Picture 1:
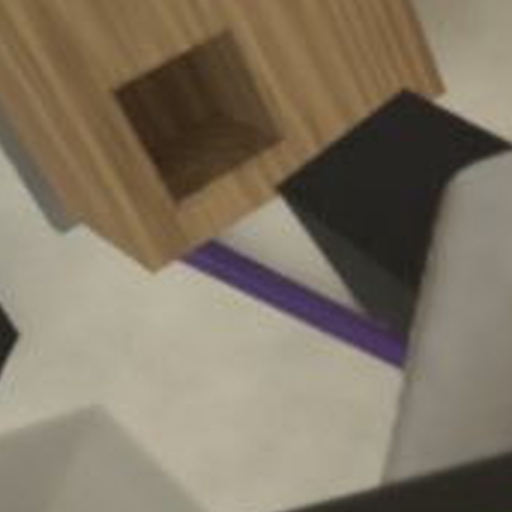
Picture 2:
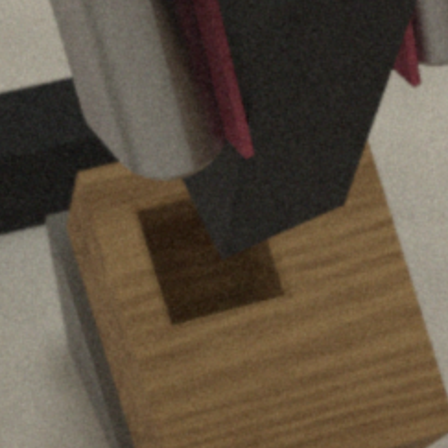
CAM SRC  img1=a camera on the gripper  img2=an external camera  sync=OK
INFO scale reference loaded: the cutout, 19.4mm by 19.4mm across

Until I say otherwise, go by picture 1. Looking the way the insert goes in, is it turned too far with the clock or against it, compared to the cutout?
Against it
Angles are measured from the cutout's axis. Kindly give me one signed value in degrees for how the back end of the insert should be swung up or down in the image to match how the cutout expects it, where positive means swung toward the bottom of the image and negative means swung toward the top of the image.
-5°
